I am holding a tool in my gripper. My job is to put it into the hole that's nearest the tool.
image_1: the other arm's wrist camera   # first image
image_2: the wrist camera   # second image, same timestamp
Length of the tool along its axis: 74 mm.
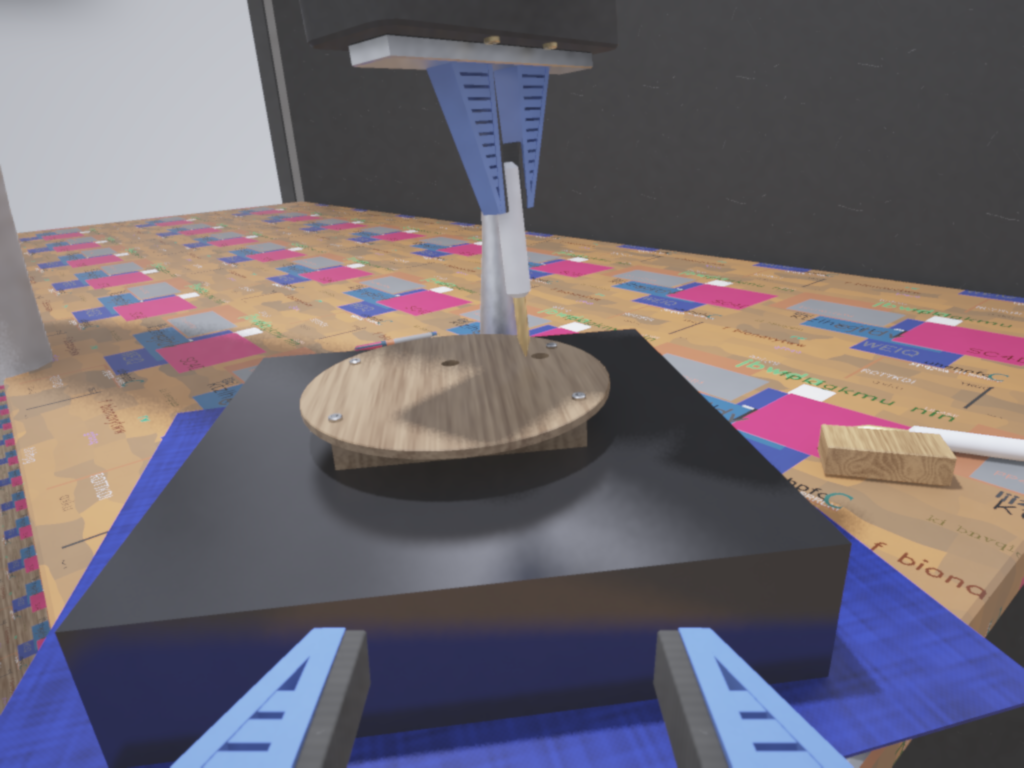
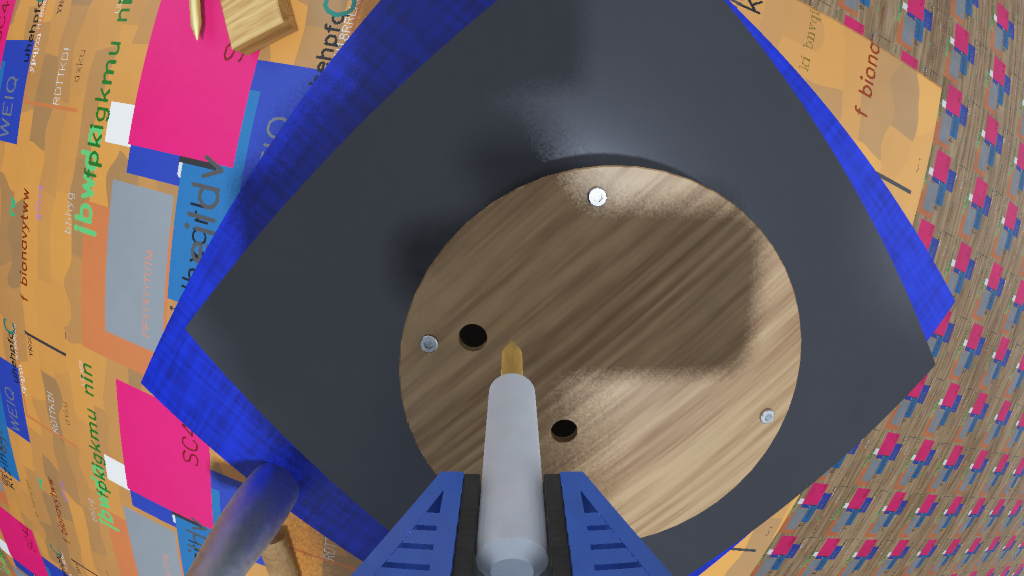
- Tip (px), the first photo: [525, 356]
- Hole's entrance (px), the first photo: [540, 355]
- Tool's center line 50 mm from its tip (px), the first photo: [511, 230]
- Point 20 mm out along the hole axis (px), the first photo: [538, 309]
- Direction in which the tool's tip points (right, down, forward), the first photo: [0.11, 0.93, 0.34]
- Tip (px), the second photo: [512, 341]
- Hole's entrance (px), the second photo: [472, 337]
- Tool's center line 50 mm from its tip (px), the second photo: [512, 461]
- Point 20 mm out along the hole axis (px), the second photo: [465, 366]
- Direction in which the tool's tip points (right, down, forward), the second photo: [0.00, -0.30, 0.95]
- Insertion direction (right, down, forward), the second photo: [0.01, -0.23, 0.97]
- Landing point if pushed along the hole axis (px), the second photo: [512, 337]
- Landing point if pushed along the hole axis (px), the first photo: [526, 363]

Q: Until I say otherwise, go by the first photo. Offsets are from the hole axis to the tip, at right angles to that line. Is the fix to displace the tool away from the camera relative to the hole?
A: Yes

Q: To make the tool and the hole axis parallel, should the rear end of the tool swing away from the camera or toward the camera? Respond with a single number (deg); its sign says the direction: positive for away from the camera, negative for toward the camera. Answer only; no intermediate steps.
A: -1.8

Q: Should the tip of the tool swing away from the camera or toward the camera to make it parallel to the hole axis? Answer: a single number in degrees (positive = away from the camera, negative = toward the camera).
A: +1.8

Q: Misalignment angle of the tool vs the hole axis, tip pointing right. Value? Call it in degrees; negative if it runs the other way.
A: +3.8

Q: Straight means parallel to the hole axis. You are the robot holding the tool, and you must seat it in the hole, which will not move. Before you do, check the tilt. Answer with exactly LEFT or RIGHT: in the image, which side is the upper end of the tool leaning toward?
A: LEFT

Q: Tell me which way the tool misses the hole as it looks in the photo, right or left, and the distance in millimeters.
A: Left, 5.8 millimeters

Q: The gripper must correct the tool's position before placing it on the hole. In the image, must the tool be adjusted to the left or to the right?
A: To the right

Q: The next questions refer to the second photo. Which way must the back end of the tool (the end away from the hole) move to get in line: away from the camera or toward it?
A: Toward it

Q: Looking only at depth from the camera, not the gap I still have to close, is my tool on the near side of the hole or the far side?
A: It's on the near side.
